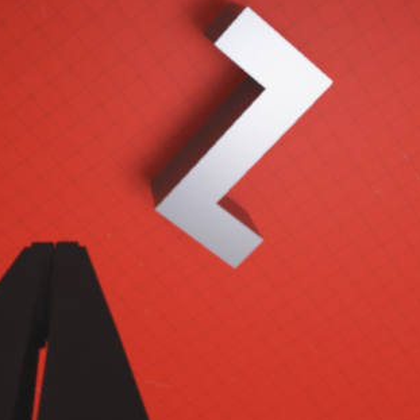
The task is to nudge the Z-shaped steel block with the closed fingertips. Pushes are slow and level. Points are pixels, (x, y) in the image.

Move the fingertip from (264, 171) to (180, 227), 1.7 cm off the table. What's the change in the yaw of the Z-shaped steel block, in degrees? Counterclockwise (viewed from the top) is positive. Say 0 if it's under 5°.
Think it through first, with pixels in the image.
In the image, it goes mostly left.
The center of mass is at (232, 137).
The push's line passes below the center of mass.
Pushing left, below the center of mass, turns it clockwise.
Answer: -19
